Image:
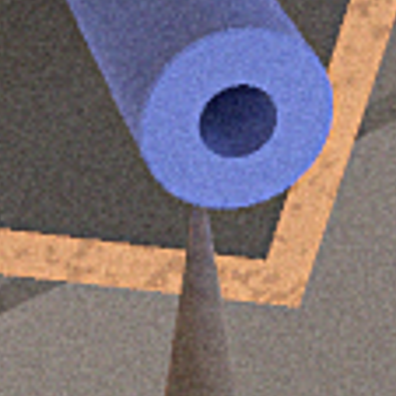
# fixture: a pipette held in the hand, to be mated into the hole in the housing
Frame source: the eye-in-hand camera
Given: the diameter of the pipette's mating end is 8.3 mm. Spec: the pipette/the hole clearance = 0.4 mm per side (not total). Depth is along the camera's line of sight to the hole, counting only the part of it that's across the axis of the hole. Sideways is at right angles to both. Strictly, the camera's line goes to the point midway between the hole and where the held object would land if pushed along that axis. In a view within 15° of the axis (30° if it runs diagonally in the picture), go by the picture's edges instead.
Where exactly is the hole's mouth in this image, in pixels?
(238, 121)

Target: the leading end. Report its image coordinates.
(200, 213)

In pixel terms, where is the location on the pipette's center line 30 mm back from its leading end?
(201, 367)

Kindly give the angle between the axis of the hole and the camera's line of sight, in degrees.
31°

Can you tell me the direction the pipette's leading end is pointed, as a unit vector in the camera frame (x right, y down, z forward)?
[0.01, -0.51, 0.86]

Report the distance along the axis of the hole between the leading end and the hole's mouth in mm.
6 mm

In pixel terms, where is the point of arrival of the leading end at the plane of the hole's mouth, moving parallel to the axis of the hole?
(185, 185)

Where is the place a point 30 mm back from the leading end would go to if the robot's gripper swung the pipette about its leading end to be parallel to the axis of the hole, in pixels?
(276, 361)

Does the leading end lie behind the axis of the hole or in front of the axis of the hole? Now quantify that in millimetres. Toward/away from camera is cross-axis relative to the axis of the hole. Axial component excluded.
behind, 4 mm

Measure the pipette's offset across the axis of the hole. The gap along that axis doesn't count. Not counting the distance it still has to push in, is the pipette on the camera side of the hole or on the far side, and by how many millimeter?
On the far side, 4 mm.

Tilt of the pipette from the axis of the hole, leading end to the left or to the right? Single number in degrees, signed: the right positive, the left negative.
13

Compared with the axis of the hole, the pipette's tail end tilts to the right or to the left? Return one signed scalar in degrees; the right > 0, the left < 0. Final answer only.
-13

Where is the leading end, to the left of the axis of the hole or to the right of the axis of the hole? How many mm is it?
left, 9 mm

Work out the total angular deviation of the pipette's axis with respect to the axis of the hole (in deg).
14°
